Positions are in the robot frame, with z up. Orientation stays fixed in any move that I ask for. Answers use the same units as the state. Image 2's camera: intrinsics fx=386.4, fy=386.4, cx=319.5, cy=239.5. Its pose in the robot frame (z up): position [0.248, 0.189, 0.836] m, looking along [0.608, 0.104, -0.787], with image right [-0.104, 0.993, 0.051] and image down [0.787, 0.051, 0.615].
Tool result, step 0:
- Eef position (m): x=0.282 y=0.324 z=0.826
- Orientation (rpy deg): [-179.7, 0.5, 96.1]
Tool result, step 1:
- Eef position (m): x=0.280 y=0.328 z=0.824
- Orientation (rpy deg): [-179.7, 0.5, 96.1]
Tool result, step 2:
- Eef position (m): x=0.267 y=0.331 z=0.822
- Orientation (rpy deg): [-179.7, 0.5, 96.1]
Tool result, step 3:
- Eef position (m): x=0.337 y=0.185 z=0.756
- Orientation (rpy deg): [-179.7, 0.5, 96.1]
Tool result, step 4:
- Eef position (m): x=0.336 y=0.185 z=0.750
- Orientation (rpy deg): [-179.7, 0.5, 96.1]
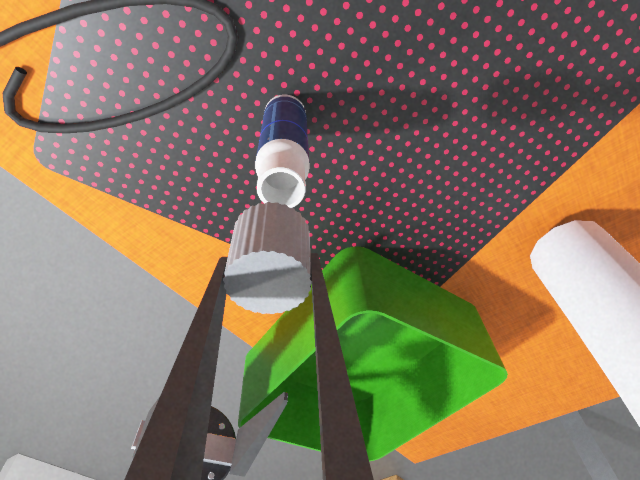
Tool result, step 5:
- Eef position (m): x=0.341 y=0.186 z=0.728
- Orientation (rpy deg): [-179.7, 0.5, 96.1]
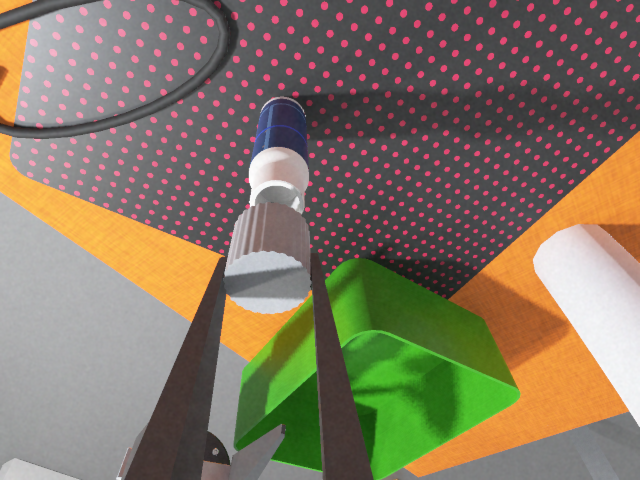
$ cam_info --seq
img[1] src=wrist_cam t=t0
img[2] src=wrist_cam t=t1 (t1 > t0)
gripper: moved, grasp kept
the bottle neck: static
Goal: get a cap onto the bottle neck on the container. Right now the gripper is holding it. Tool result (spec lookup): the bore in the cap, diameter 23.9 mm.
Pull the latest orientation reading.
[-179.7, 0.5, 96.1]

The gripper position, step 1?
x=0.280 y=0.328 z=0.824

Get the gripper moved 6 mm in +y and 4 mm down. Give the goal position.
x=0.341 y=0.192 z=0.724

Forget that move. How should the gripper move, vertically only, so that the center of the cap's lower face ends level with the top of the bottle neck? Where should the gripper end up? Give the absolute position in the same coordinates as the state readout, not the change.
x=0.341 y=0.186 z=0.711
